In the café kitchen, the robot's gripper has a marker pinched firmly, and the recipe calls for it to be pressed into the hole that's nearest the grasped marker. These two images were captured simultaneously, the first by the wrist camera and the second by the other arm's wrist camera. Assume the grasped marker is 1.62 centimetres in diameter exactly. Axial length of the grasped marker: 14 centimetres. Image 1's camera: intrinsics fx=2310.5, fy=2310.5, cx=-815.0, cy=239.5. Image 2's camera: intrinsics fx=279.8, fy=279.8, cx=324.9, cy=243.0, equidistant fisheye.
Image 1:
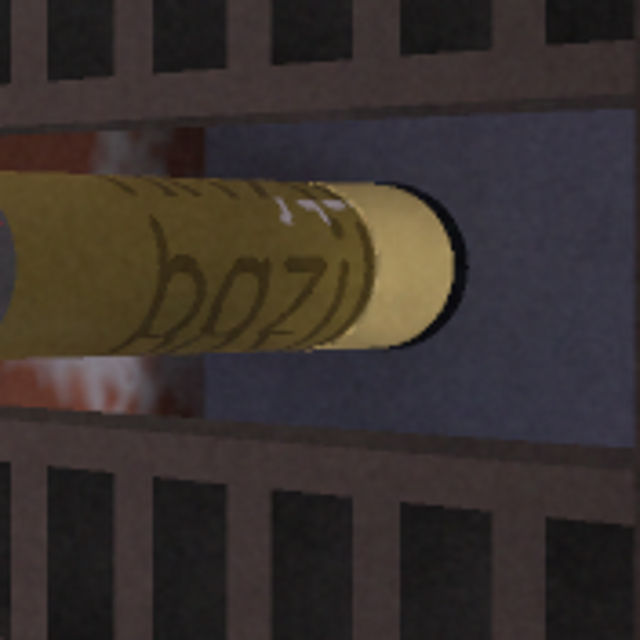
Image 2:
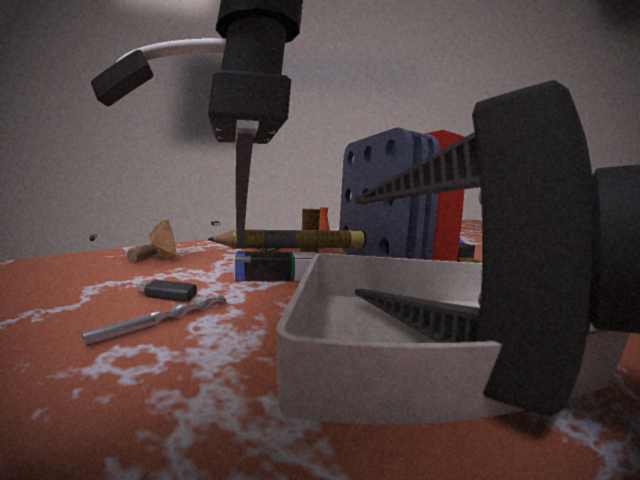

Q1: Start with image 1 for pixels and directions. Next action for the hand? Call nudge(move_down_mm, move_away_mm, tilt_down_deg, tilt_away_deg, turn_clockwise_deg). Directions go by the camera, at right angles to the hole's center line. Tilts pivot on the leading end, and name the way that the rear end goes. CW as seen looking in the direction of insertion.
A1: nudge(0.0, 0.0, 0, 0, 0)
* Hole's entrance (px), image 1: [383, 266]
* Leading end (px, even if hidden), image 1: [377, 266]
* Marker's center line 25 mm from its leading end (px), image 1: [225, 265]
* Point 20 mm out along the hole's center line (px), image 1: [264, 267]
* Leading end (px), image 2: [361, 239]
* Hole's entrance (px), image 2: [362, 239]
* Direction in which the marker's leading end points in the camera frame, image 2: [0.95, 0.00, 0.32]
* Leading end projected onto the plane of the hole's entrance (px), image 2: [362, 239]
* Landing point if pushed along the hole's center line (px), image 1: [383, 266]
